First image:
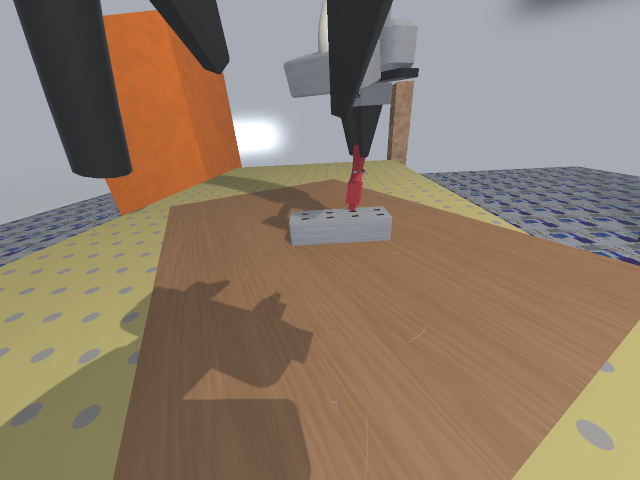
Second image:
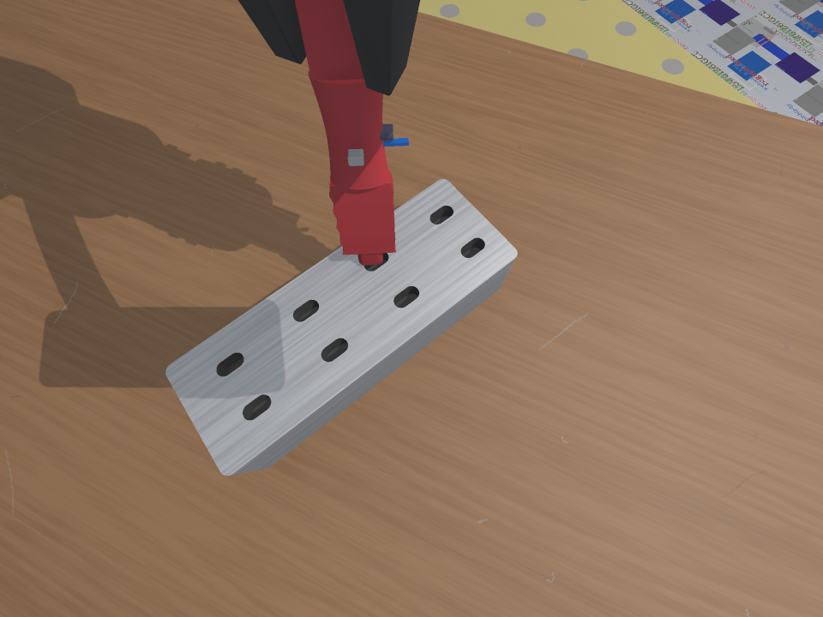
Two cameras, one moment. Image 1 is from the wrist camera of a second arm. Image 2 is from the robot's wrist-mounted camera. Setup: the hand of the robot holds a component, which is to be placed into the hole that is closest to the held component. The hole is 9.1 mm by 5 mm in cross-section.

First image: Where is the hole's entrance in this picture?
(353, 211)
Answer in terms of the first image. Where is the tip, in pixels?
(351, 209)
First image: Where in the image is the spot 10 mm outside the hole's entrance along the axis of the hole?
(353, 203)
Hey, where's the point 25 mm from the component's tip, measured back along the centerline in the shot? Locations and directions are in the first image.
(354, 188)
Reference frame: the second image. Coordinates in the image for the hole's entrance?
(376, 261)
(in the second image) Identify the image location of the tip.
(370, 260)
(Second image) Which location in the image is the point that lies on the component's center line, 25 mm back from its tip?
(363, 202)
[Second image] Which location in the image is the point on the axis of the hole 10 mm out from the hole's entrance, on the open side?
(372, 246)
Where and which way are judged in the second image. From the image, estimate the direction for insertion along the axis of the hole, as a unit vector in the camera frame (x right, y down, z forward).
[0.04, 0.31, 0.95]
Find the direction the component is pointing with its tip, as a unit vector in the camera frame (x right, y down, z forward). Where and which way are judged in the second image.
[-0.01, 0.50, 0.87]
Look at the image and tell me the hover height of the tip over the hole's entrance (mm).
2
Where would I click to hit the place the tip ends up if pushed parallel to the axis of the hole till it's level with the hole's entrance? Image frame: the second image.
(371, 262)
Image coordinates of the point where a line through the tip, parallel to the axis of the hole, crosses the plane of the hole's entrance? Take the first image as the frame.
(351, 211)
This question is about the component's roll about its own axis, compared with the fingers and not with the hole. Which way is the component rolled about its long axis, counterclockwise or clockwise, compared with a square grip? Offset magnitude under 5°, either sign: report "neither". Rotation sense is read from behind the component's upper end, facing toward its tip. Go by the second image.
Counterclockwise
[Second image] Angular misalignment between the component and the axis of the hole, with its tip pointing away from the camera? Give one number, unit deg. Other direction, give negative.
-11
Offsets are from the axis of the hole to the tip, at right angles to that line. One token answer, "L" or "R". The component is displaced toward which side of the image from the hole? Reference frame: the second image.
L
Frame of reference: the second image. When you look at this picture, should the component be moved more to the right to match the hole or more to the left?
right
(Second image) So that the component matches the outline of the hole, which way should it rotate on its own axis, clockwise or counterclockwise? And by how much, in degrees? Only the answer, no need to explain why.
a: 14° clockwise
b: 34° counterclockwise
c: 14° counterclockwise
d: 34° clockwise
b
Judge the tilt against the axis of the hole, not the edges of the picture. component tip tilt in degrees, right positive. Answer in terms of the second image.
-5
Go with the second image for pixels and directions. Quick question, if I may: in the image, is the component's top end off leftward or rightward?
It is off 5° rightward.
